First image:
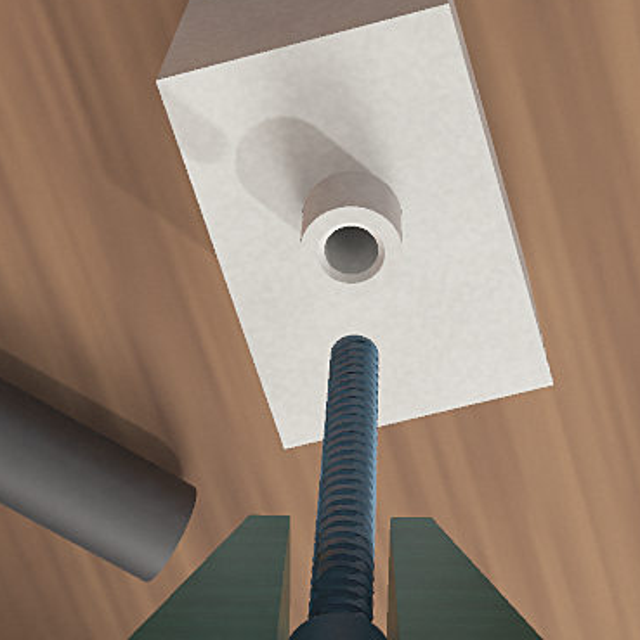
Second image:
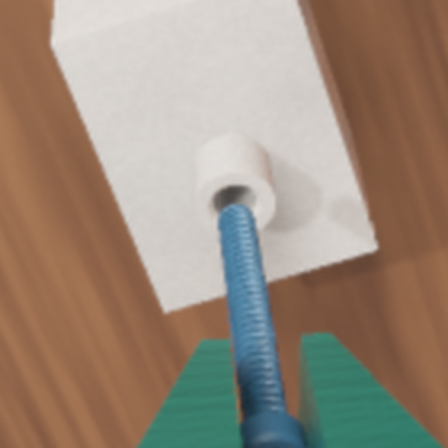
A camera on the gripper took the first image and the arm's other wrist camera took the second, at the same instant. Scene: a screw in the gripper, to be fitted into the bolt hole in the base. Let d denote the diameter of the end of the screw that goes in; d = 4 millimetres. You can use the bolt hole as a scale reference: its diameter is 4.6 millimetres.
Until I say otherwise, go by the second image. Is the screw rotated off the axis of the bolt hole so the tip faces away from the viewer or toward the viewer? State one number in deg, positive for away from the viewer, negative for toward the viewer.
1

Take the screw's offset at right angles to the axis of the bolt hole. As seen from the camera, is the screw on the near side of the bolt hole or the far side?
near

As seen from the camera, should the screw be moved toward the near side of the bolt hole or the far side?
far

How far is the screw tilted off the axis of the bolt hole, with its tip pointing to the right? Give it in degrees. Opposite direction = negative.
-1

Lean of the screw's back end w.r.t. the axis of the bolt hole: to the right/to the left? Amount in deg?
right, 1°
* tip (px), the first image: x=354, y=354
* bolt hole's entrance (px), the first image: x=351, y=253
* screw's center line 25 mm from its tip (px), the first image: x=341, y=592
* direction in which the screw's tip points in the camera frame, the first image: [0.02, -0.32, 0.95]
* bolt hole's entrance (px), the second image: x=235, y=205
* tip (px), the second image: x=236, y=219
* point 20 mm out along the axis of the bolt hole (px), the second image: x=249, y=337
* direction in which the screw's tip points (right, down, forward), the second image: [-0.13, -0.39, 0.91]
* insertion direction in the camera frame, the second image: [-0.10, -0.41, 0.91]
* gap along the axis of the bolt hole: 8.0 mm
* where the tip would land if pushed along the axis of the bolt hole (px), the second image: x=230, y=171
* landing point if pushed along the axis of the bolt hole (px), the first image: x=355, y=301

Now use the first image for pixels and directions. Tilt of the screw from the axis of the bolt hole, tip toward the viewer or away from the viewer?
toward

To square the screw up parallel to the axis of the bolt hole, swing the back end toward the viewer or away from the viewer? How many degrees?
toward, 2°
